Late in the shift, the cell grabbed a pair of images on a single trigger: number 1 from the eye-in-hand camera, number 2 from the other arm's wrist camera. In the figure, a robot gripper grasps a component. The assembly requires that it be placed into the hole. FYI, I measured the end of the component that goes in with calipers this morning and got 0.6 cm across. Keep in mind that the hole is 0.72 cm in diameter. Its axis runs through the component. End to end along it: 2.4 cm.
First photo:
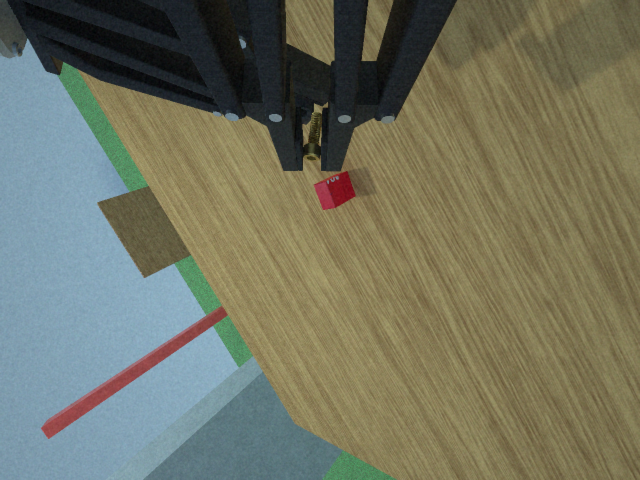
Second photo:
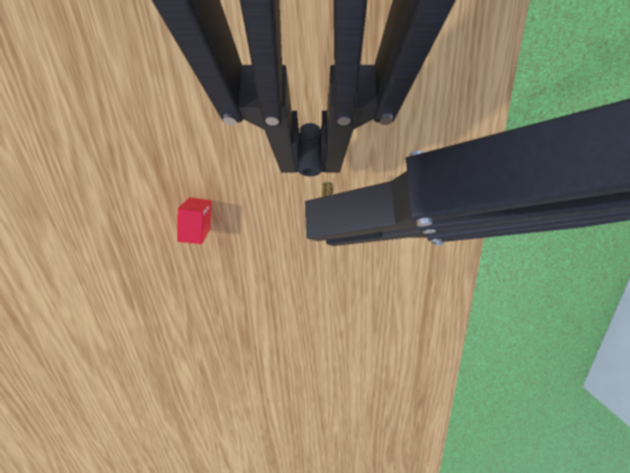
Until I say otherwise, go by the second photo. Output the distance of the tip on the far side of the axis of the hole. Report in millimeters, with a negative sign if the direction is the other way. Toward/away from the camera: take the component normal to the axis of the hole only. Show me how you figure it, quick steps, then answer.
The second photo: tip at [327, 184], hole at [310, 171]
The first photo: tip at [317, 114], hole at [301, 113]
Let g be the gap along the axis, d the offset away from the second photo's camera, and s the offset to the right in the second photo
s ≈ 8.8 mm
In the second photo it looks 5.9 mm out along the axis: 0.9 g + 0.43 d - 0.01 s = 5.9
In the first photo it looks 8.3 mm across the axis (right is positive): 0.93 d + 0.37 s = 8.3
Solving: g = 4.1 mm, d = 5.4 mm
So: 5.4

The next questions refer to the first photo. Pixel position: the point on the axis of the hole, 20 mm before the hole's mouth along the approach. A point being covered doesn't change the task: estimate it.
[299, 146]

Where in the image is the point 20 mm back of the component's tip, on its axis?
[312, 150]

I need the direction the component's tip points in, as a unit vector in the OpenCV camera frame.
[0.13, -0.98, 0.14]

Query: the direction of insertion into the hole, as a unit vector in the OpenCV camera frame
[0.06, -0.98, 0.17]

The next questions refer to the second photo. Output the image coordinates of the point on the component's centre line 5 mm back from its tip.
[327, 193]

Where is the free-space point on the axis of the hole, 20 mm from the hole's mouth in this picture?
[309, 210]

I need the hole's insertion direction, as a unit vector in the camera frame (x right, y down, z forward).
[0.00, -0.97, 0.22]

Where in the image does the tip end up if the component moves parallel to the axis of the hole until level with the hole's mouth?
[327, 176]

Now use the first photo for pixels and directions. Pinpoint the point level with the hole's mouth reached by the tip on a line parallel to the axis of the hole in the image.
[317, 107]

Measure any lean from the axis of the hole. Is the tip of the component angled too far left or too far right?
Too far right

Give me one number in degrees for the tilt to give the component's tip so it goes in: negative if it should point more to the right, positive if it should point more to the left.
+4°

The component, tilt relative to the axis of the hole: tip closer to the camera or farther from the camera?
Closer
